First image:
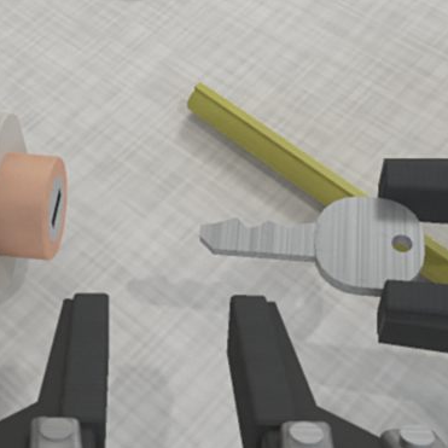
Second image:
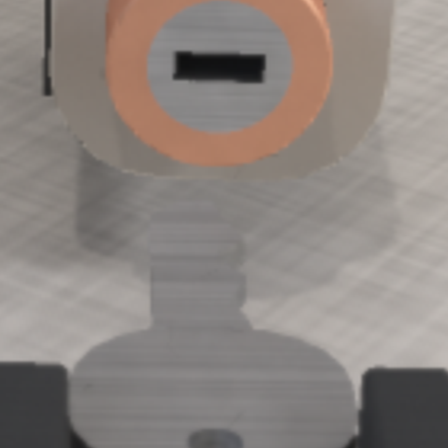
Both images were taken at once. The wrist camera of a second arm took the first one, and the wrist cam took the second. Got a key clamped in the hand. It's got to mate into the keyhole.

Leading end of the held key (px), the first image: [200, 233]
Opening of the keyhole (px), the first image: [56, 208]
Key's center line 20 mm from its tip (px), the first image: [299, 240]
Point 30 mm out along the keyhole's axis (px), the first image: [197, 220]
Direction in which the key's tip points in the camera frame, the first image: [-0.98, -0.07, 0.18]
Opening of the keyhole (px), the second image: [219, 67]
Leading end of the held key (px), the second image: [197, 213]
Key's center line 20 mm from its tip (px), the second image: [205, 327]
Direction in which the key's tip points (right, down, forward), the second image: [0.02, -0.41, 0.91]
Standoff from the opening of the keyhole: 30.8 mm
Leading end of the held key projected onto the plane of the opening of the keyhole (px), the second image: [187, 64]
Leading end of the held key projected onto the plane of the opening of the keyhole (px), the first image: [53, 220]

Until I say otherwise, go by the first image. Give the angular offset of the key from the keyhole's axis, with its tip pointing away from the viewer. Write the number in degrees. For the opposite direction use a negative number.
1

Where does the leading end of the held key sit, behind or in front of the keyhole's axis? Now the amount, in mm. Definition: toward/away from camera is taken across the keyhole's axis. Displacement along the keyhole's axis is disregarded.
1.8 mm in front

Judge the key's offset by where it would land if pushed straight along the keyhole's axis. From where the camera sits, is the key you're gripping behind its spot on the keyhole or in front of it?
In front
